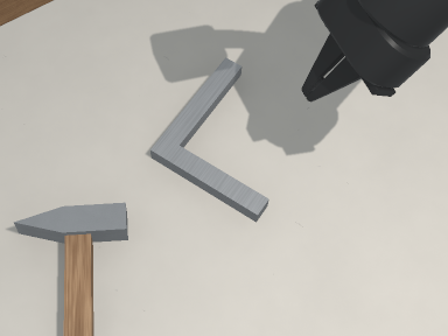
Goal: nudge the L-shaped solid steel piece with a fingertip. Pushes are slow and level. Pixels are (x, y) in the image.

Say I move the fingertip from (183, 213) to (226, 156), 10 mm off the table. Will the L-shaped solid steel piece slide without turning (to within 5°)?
No
